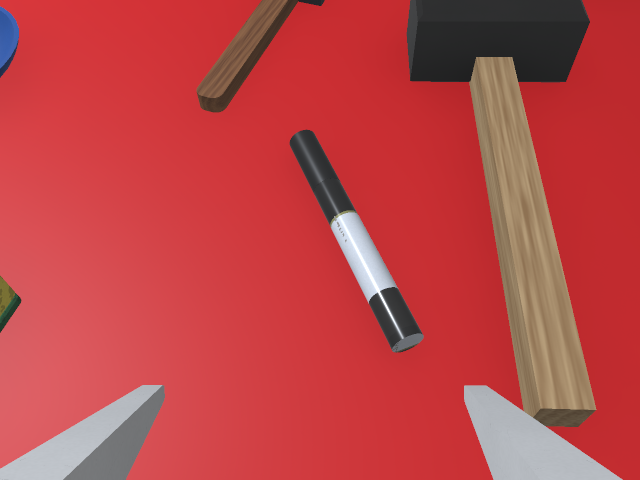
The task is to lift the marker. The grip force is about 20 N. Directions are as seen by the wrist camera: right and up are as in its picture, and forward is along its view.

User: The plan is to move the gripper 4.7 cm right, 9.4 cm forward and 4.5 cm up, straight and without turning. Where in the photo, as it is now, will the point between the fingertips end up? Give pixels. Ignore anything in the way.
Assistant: [421, 235]

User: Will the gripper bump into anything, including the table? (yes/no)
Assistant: no

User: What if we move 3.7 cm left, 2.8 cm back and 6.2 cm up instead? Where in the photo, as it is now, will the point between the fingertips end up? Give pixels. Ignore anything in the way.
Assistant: [156, 158]
